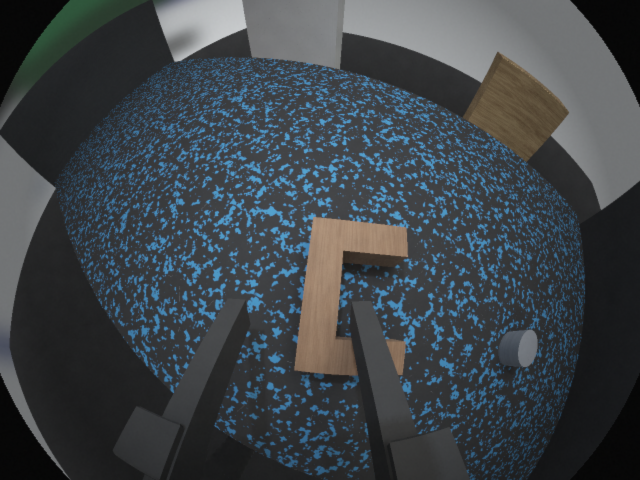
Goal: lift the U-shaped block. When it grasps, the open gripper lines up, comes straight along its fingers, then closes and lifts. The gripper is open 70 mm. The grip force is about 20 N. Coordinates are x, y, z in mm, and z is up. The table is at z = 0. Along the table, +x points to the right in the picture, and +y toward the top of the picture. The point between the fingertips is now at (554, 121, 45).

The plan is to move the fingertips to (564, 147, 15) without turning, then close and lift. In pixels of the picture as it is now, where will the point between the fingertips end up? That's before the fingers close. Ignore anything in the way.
(314, 283)

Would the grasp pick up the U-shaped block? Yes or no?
Yes
